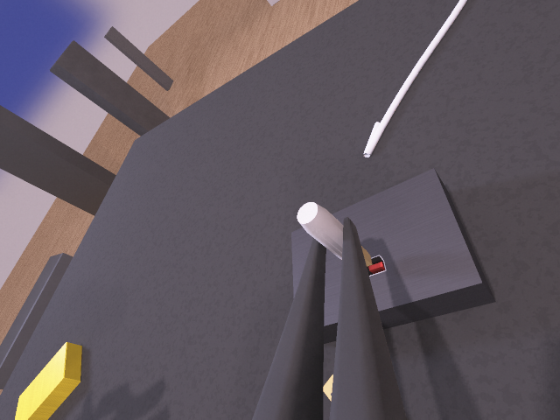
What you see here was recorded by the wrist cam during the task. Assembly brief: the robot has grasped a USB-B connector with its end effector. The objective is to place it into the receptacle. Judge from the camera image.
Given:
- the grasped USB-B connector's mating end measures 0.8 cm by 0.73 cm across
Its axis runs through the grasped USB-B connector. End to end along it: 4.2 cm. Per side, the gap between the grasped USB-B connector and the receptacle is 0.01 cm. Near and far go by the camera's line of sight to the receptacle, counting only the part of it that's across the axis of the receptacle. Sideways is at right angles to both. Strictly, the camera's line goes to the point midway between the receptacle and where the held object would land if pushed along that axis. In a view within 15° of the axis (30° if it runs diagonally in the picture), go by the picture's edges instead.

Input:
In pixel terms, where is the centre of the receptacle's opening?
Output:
(374, 265)
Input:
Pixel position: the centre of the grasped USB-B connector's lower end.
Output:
(362, 260)
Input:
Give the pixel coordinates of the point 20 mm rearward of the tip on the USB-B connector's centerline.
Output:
(338, 239)
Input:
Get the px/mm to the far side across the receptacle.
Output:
2.0
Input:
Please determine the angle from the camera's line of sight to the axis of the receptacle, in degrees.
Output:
34°
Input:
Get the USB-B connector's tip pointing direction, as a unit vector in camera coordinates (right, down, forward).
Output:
[0.61, 0.49, 0.62]
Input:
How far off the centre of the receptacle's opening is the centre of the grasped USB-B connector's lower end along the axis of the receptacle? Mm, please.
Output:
7 mm
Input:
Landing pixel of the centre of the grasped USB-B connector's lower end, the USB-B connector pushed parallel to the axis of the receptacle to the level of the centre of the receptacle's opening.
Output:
(370, 266)
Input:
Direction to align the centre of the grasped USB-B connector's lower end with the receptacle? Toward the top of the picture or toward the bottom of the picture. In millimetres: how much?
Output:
up, 2 mm
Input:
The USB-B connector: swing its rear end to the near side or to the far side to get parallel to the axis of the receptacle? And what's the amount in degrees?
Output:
0°
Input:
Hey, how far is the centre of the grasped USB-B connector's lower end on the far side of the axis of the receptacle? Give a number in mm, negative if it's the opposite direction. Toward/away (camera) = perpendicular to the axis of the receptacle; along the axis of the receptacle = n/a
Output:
1
